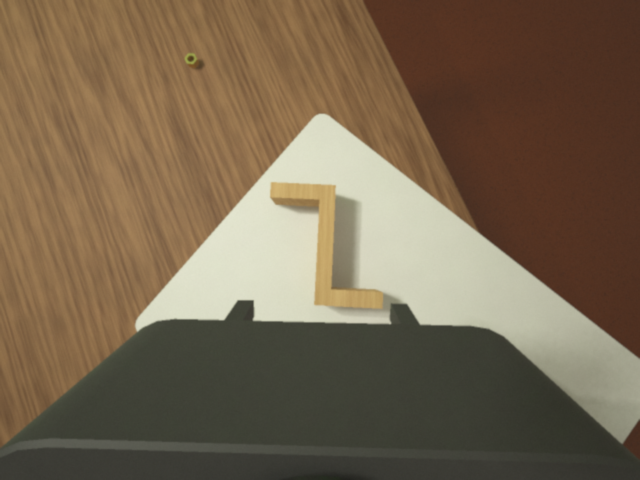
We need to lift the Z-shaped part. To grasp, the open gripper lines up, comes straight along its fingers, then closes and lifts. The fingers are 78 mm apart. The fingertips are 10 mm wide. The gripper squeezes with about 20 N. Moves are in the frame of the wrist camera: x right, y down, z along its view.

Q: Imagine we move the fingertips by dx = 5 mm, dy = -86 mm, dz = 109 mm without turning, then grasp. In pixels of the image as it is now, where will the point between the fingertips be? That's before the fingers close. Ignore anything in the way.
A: (326, 193)

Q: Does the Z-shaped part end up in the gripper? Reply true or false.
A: false
